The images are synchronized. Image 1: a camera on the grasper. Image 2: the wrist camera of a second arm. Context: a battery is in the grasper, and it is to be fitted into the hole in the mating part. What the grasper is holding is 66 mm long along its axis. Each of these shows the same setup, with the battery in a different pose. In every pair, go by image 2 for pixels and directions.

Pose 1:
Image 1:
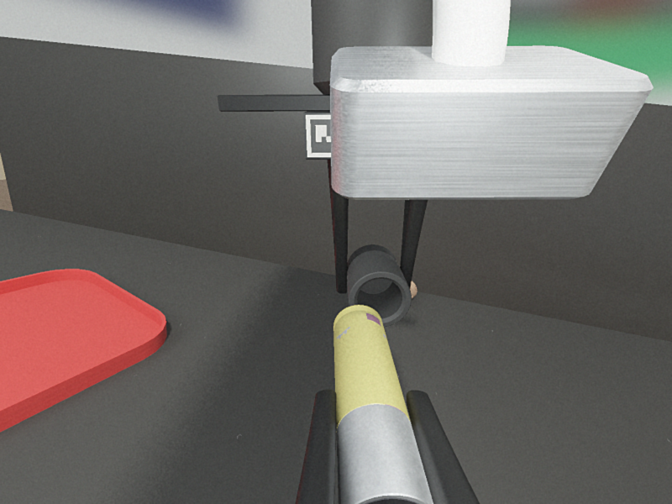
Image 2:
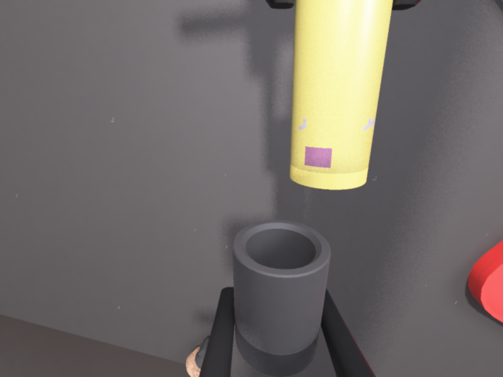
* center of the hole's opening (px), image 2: (280, 242)
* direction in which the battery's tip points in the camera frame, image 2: [0.03, 0.94, 0.35]
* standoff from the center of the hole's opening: 19.1 mm

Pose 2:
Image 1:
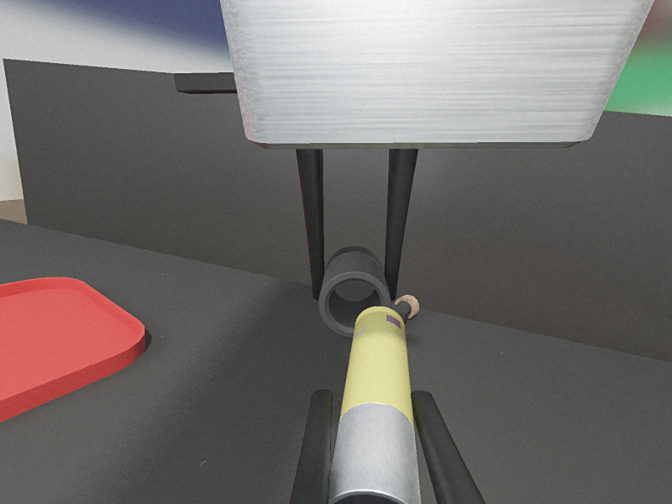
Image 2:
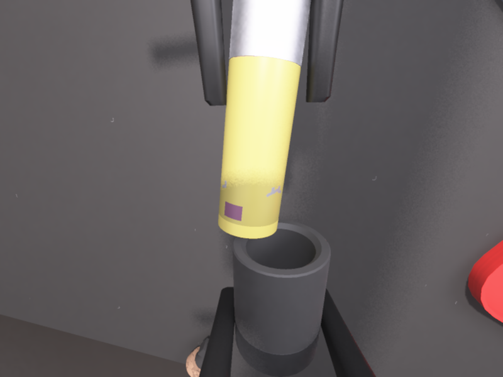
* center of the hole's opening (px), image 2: (280, 242)
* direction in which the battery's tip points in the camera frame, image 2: [-0.10, 0.95, 0.29]
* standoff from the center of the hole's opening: 1.2 mm
